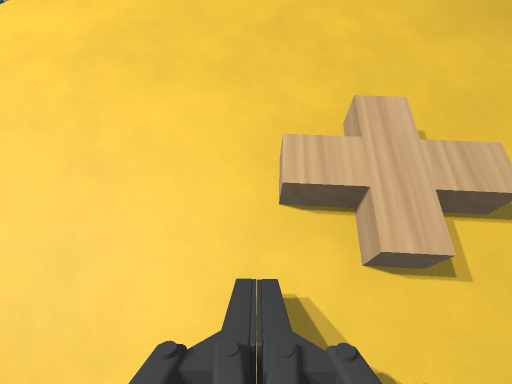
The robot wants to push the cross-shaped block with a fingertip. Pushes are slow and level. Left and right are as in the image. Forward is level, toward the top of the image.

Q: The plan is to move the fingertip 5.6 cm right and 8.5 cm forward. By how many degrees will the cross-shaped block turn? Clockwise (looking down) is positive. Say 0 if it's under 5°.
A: 30

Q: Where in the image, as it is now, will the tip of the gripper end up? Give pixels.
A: (359, 135)

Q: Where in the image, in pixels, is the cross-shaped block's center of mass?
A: (386, 174)
